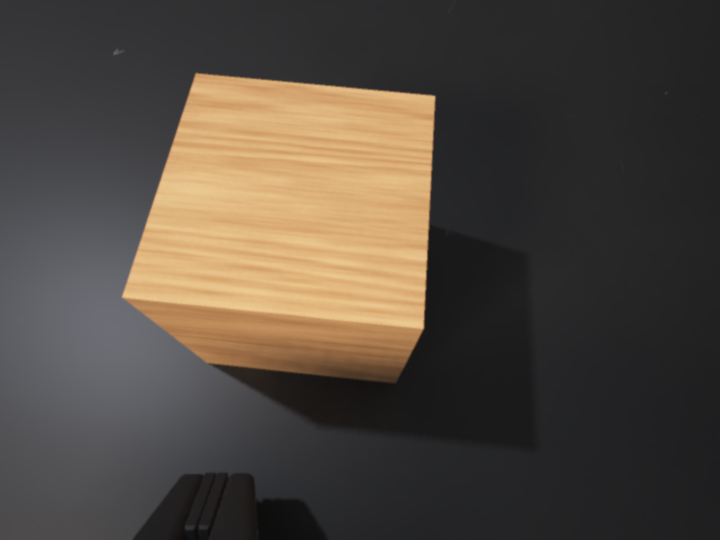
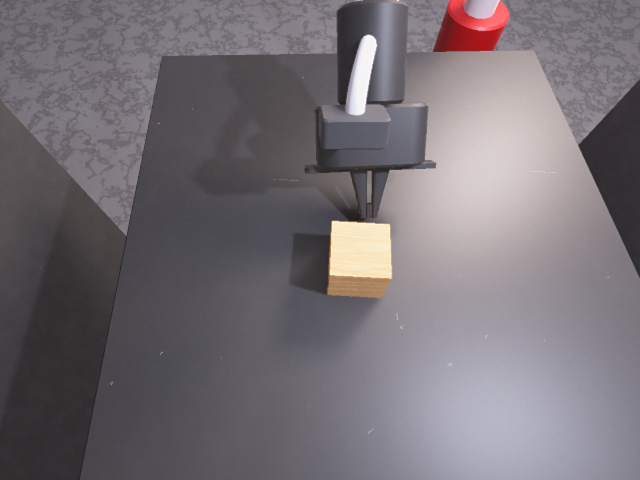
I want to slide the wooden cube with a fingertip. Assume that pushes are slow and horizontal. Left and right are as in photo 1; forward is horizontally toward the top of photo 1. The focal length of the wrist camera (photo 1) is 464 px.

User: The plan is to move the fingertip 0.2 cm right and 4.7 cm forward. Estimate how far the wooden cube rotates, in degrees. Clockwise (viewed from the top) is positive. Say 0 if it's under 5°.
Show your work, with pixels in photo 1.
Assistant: The push goes from [218, 483] to [247, 288].
In photo 1, it goes mostly up.
The center of mass is at [307, 245]. Projected to the push's height, it's at [310, 264].
The push's line passes left of the center of mass.
Pushing up, left of the center of mass, turns it clockwise.
Answer: 14

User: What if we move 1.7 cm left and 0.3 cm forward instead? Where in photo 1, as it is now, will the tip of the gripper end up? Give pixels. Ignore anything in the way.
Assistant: [143, 469]
